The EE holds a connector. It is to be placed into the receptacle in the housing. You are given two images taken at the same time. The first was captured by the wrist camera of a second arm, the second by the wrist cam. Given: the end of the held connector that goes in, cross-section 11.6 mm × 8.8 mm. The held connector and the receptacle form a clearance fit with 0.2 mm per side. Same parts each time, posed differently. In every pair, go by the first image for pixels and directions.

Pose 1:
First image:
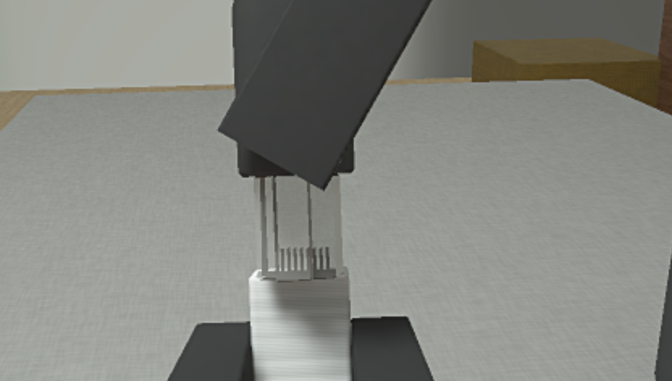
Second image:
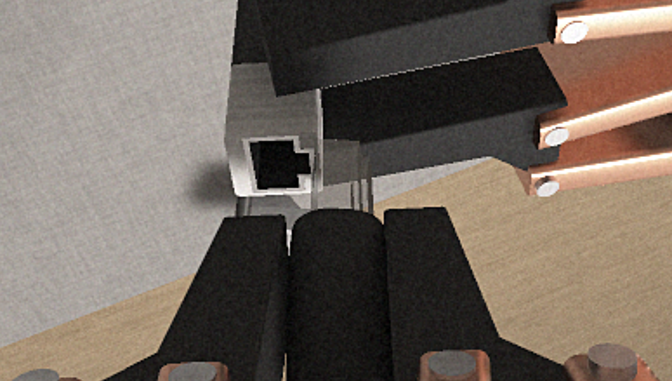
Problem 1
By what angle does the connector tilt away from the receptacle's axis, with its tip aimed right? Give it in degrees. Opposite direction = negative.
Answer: 0

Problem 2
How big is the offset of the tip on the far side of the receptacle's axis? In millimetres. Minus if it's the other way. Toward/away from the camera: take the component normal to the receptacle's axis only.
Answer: -9.7

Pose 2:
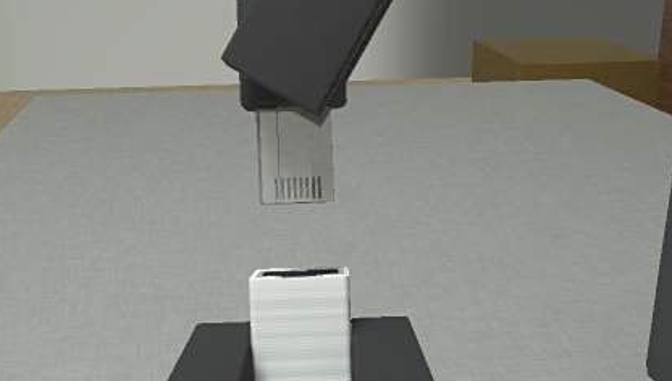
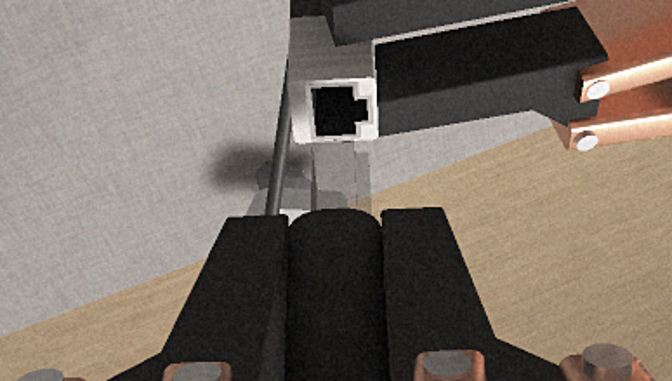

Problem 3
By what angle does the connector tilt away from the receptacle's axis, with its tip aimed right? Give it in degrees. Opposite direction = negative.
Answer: 0

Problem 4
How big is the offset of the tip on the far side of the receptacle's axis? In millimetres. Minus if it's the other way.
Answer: 0.0
